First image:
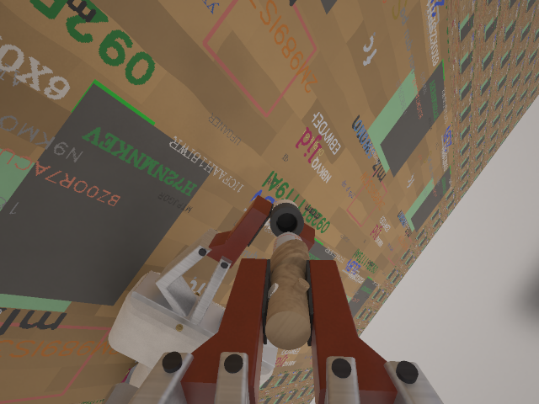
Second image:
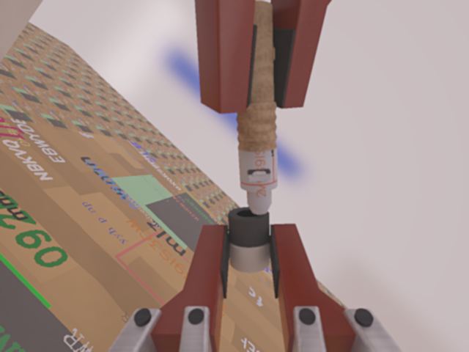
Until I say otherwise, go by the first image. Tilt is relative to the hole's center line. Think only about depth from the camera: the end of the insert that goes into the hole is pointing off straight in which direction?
Toward the camera

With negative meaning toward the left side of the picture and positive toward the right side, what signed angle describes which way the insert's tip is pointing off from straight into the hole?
+5°

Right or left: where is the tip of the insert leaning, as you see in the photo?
right

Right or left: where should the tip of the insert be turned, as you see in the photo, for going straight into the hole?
left

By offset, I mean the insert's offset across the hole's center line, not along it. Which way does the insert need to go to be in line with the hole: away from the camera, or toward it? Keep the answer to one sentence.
It needs to go toward the camera.

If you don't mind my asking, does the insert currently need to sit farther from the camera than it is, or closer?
closer
